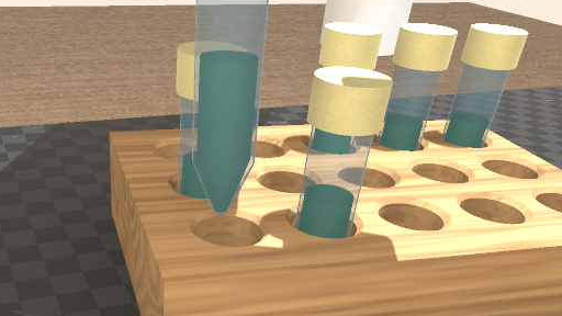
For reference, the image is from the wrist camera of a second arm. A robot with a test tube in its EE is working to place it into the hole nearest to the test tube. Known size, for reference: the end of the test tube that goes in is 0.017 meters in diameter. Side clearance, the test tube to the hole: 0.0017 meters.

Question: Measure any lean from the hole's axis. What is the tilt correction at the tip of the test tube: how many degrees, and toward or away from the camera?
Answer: 2° away from the camera
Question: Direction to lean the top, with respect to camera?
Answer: Toward the camera.
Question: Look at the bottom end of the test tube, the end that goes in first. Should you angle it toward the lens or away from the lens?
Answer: away
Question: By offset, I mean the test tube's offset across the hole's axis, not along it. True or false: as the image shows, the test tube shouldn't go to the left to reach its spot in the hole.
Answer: True
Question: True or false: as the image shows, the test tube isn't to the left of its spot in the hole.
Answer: False
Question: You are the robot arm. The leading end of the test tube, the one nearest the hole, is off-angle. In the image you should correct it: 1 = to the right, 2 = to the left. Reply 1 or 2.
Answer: 2
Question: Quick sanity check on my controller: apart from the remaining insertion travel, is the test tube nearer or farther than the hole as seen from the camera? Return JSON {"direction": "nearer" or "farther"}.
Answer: {"direction": "nearer"}
